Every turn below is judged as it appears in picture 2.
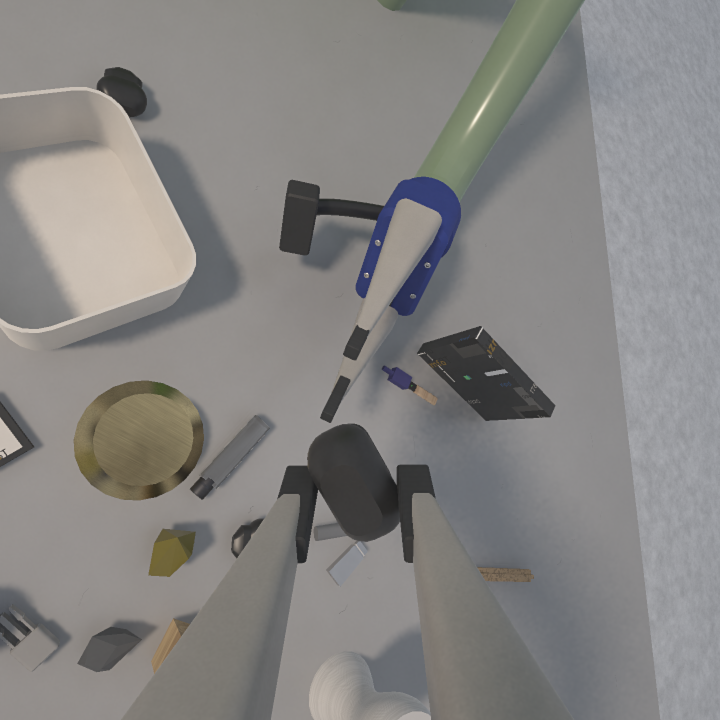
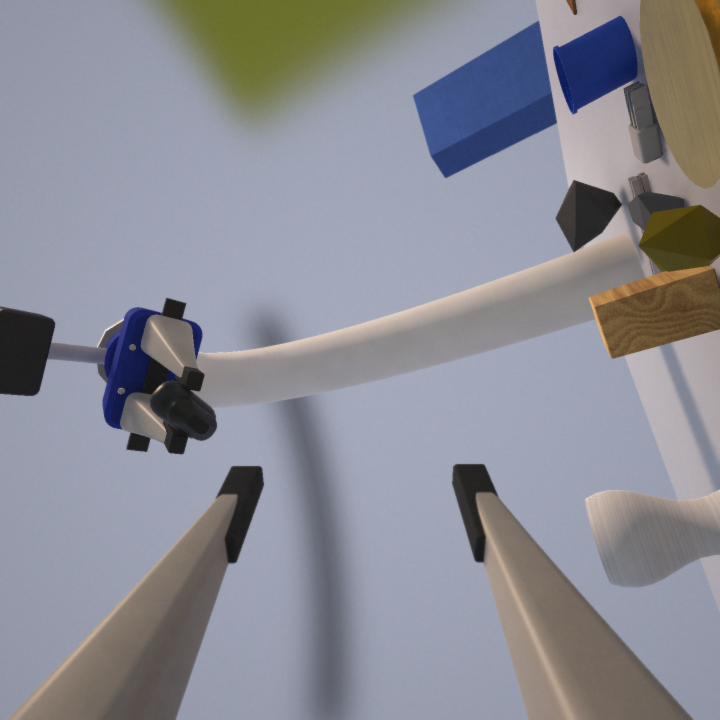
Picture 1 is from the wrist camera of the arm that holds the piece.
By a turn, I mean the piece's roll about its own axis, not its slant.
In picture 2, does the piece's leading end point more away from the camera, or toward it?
toward

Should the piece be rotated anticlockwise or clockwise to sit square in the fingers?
anticlockwise
